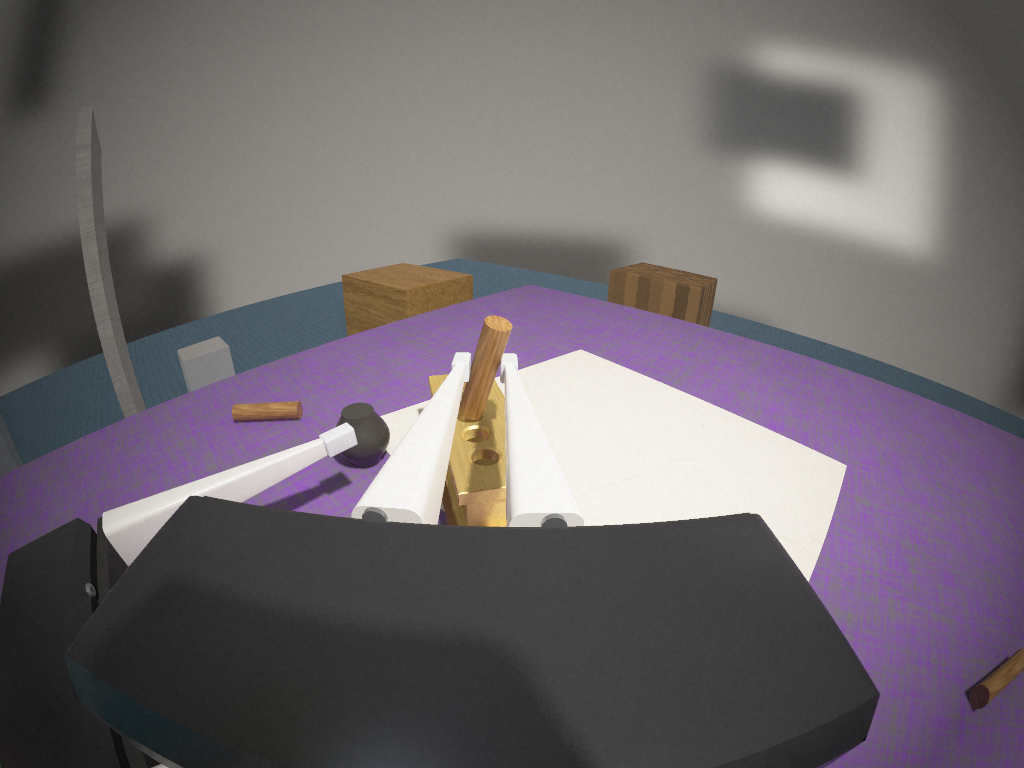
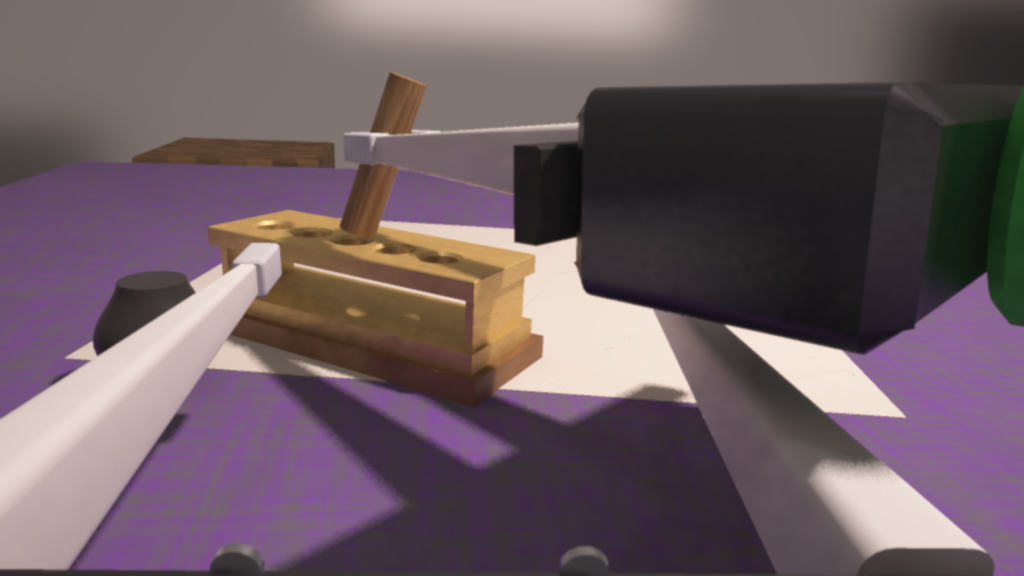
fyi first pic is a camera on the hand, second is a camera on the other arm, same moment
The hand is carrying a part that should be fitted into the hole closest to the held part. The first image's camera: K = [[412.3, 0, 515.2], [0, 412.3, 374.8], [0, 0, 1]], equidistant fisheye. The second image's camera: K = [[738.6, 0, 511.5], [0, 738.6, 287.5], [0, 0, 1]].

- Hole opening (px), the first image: (469, 415)
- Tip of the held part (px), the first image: (471, 411)
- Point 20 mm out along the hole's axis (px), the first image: (469, 380)
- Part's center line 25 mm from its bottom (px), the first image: (482, 374)
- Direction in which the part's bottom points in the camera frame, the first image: [-0.29, 0.76, 0.58]
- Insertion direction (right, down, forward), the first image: [-0.04, 0.90, 0.43]
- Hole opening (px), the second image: (351, 240)
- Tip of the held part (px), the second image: (357, 231)
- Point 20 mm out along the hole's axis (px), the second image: (350, 182)
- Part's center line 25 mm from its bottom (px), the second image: (380, 162)
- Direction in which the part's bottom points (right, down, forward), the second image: [-0.36, 0.90, 0.24]
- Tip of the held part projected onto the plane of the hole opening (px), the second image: (357, 240)
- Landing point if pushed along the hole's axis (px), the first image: (471, 416)
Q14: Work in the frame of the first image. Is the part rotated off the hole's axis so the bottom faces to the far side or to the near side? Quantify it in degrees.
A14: Far side, 13°
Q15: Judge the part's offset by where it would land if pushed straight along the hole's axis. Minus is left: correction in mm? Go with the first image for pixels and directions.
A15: -1 mm
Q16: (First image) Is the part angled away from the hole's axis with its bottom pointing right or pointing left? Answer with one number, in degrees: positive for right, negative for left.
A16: -13
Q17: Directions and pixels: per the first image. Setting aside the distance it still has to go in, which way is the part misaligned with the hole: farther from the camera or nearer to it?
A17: Nearer
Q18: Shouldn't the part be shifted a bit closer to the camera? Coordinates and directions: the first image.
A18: No
